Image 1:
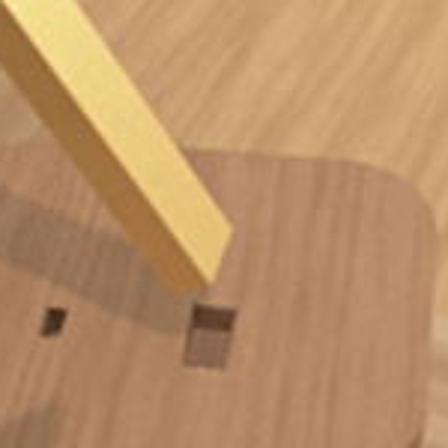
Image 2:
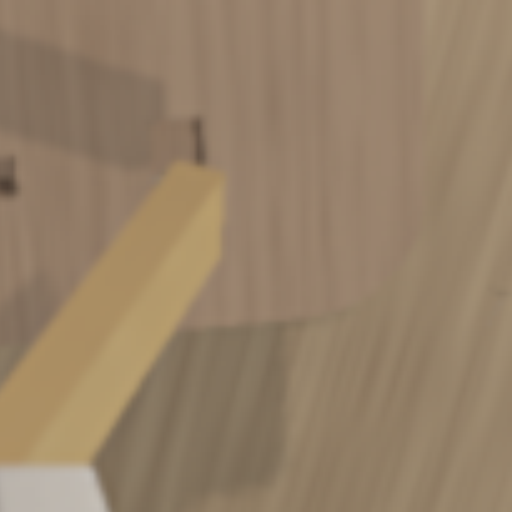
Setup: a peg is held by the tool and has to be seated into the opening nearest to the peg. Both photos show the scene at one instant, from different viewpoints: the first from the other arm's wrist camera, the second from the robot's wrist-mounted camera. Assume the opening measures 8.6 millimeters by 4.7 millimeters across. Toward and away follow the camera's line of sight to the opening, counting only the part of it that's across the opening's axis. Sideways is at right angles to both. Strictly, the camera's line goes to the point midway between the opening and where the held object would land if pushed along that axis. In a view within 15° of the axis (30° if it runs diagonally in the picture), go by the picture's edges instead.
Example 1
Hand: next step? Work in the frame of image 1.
Tilt the peg's rear end 28° right and 10° towards the camera, pivoting on its tip. Roll it 6° counterclockwise, as seen from its rear end. Shift the peg 0.8 mm towards the camera. Then slide it straight in.
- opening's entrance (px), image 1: (208, 336)
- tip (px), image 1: (203, 261)
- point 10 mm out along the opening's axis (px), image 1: (203, 267)
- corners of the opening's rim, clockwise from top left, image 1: (192, 305), (235, 308), (224, 368), (178, 364)
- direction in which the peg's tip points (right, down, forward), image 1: [0.48, 0.68, 0.55]
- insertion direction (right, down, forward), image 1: [0.01, 0.69, 0.73]
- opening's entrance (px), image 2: (178, 161)
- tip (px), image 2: (197, 208)
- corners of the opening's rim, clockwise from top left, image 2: (151, 123), (201, 118), (204, 199), (155, 204)
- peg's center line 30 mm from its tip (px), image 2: (70, 391)
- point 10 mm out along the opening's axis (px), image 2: (200, 216)
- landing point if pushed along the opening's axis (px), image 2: (175, 154)
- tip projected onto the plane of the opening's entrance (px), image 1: (207, 330)
